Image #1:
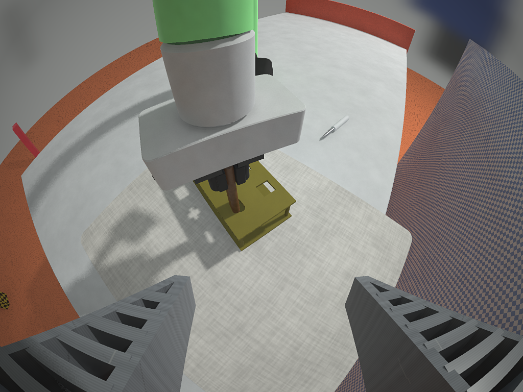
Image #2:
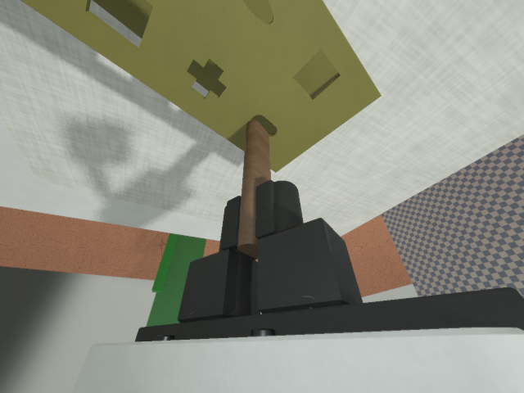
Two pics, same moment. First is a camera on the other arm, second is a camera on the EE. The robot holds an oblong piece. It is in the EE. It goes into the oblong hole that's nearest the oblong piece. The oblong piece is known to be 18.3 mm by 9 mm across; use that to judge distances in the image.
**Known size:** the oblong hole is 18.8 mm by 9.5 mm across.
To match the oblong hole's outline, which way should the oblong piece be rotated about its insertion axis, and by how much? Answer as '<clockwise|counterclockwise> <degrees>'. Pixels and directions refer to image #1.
counterclockwise 11
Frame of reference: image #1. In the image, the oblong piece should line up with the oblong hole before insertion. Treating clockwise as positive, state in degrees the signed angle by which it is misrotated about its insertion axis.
+11°
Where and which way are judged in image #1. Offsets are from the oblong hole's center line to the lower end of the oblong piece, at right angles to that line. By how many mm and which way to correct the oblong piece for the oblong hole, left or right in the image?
5 mm right
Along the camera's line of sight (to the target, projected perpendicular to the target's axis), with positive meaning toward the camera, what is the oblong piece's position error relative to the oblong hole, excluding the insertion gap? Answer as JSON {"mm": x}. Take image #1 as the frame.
{"mm": 1}
